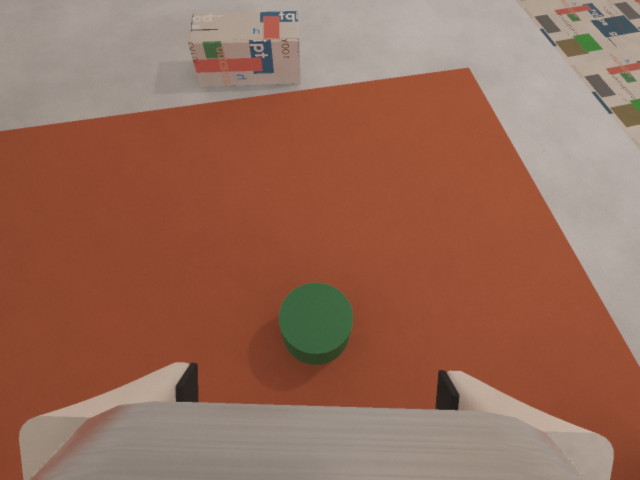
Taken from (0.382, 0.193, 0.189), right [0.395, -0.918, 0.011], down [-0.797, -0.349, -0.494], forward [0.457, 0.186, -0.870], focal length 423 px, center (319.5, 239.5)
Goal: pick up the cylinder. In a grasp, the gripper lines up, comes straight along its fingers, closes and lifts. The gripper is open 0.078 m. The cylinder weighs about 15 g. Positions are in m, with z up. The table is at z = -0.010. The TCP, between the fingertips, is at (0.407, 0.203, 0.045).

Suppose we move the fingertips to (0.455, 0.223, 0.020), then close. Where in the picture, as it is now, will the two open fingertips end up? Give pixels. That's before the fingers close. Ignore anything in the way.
(230, 270) and (407, 275)

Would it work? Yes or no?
No

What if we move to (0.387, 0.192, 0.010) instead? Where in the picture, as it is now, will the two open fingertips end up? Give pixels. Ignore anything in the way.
(217, 463) and (427, 470)

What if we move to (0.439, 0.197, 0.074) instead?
(249, 267) and (509, 274)

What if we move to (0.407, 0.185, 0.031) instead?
(252, 411) and (476, 418)

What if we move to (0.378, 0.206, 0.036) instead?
(147, 468) and (394, 475)

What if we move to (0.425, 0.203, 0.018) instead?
(239, 351) and (432, 356)
